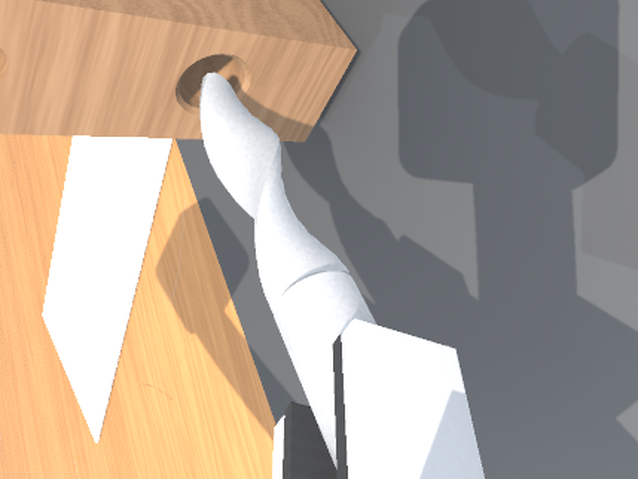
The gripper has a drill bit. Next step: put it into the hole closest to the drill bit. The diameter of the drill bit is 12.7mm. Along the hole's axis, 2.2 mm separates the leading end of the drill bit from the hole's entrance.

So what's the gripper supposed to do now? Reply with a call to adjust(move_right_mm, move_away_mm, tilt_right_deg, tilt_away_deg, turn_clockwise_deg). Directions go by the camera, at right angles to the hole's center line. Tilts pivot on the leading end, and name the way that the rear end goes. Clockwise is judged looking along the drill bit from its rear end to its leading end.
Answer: adjust(0.1, -1.2, 3, 7, 0)

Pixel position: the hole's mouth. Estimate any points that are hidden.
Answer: (214, 85)

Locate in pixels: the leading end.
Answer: (220, 97)

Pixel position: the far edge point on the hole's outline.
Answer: (225, 106)

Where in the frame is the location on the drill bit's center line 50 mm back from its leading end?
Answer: (315, 301)

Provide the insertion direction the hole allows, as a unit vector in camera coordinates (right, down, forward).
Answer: [-0.49, -0.73, 0.48]

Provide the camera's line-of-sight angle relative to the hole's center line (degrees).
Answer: 46°

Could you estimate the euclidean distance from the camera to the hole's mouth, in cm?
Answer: 13.0 cm

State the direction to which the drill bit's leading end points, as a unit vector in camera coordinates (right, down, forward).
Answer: [-0.42, -0.69, 0.59]

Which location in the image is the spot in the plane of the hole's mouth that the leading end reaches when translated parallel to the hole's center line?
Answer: (216, 89)
